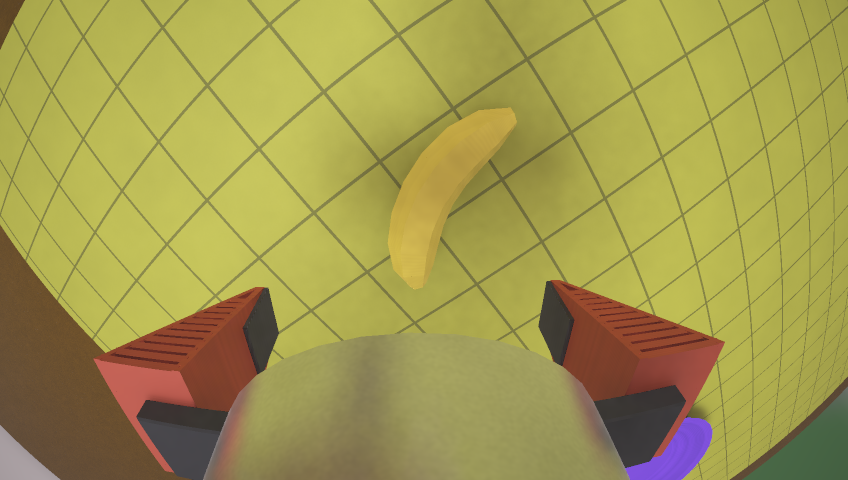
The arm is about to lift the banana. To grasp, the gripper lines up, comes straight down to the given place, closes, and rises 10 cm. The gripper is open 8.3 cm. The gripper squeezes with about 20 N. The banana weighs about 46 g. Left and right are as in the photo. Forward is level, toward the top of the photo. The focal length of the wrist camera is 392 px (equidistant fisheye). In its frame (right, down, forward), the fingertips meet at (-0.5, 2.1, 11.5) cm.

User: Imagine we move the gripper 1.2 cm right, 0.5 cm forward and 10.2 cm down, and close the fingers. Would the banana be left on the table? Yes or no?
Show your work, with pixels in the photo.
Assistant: Open fingertips: (349, 192) and (504, 190)
Their height above the table: 0.9 cm
Way in: clear.
The fingers overlap it by 1.6 cm from their tips.
Width at the pads: 4.0 cm
Once gripped, the pads press on it about 5° from head-on.
Weight: about 46 g
Center of mass: (436, 196), 0.4 cm horizontally from the middle of where it's gripped
The pads can hold that.
Answer: No

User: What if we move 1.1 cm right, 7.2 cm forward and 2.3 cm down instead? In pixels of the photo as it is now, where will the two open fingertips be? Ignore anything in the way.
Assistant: (303, 60) and (573, 64)

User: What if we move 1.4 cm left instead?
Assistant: (232, 309) and (497, 306)
